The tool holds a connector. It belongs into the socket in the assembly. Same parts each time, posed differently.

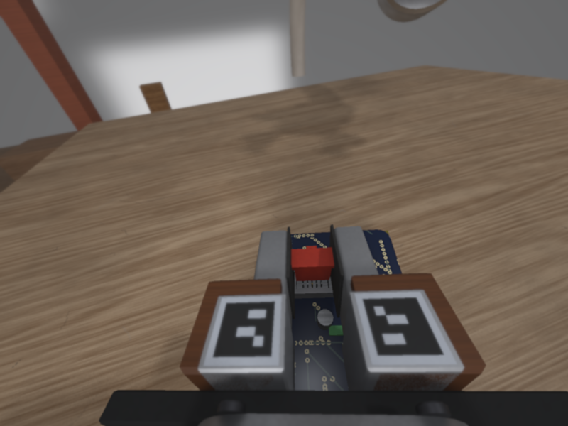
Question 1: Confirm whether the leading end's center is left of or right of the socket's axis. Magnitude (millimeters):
0 mm
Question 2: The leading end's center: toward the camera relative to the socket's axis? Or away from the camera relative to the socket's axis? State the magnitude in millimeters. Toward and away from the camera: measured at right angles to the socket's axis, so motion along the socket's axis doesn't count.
0 mm
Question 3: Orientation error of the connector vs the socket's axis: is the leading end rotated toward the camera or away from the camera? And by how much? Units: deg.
0°
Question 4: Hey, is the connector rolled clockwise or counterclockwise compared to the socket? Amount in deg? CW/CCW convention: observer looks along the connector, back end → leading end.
0°
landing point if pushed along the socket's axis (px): (312,279)

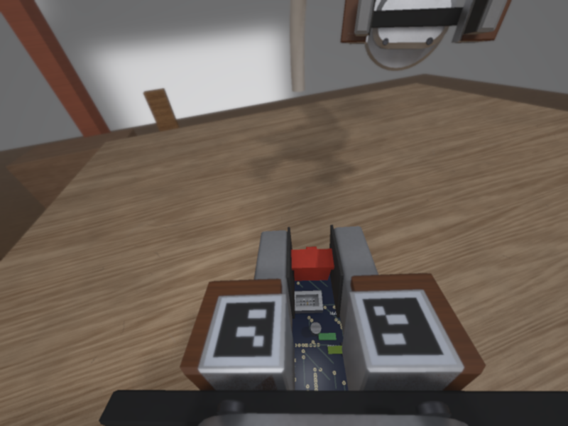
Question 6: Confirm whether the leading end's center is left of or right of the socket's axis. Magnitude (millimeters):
right, 2 mm
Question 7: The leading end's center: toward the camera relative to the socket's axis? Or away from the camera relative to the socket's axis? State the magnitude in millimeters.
toward, 4 mm
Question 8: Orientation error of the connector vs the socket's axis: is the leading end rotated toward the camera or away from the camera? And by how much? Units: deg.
away, 2°
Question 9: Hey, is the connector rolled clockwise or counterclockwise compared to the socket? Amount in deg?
0°
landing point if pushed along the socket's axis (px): (311,307)
